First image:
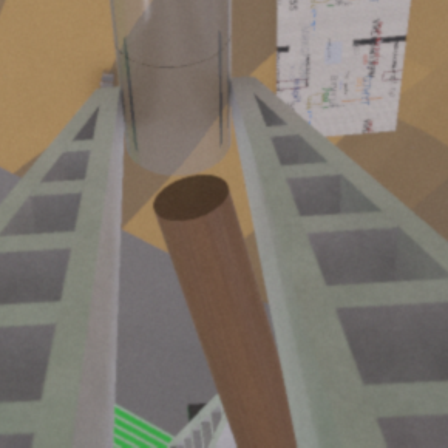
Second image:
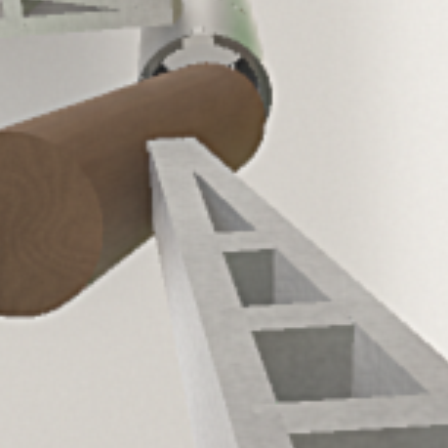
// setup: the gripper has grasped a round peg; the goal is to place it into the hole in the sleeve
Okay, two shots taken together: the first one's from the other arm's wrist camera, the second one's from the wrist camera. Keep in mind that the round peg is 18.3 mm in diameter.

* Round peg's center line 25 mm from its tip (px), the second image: (170, 140)
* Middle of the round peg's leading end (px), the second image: (207, 120)
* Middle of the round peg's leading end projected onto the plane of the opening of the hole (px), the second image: (204, 86)
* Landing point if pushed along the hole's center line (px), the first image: (187, 137)
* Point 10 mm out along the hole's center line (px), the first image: (179, 172)

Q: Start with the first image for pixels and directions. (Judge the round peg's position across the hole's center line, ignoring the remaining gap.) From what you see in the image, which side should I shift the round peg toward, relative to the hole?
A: The left

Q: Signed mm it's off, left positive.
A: -2.1 mm

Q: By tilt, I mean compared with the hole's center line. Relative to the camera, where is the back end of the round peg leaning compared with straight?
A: Toward the camera

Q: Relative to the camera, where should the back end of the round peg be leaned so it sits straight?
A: Away from the camera
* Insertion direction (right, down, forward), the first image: [-0.09, -0.80, -0.59]

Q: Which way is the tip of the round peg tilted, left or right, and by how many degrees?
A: Left, 13 degrees

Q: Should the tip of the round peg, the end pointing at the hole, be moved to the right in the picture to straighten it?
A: Yes
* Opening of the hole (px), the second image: (203, 99)
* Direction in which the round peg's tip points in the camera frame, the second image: [0.36, -0.13, 0.92]
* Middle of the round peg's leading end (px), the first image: (190, 196)
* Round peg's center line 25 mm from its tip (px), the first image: (217, 279)
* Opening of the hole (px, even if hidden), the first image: (178, 139)
